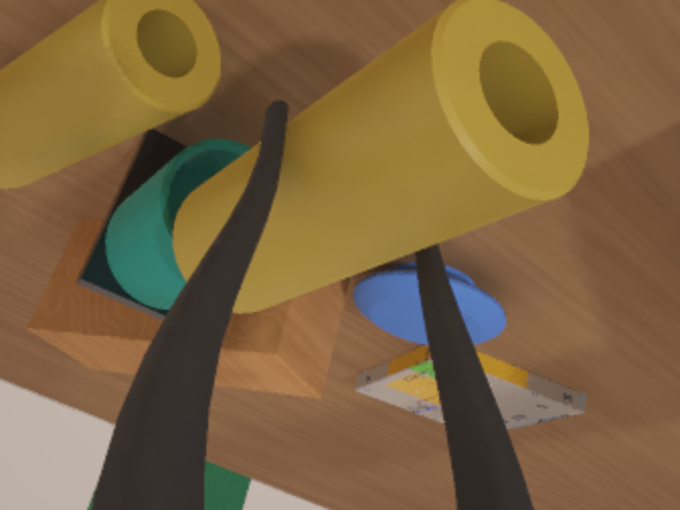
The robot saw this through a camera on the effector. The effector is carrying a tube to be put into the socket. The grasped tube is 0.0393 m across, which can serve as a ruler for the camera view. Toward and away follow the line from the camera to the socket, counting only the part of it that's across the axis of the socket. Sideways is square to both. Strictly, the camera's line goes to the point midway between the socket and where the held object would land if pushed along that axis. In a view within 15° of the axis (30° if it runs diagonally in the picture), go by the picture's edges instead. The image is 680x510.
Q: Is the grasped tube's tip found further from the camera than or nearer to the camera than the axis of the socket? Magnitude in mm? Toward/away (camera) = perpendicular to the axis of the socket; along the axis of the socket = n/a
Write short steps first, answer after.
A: Tip at (238, 244), socket at (230, 206)
Gap along the axis ≈ 18.2 mm
Pushed straight in, it lands at (210, 259)
Its miss has a component of 44.4 px nearer to the camera
Scale that way ≈ 2.83 px/mm
Offset = 44.4 / 2.83 = 15.7 mm
Answer: Nearer, 15.7 mm
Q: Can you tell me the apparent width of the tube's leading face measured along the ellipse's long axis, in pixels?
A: 138 px
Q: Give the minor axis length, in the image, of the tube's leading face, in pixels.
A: 119 px
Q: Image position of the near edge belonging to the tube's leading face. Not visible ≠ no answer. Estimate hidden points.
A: (184, 278)
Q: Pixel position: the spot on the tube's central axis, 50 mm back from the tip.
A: (337, 190)
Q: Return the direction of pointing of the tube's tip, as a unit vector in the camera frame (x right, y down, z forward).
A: [-0.58, 0.33, 0.75]
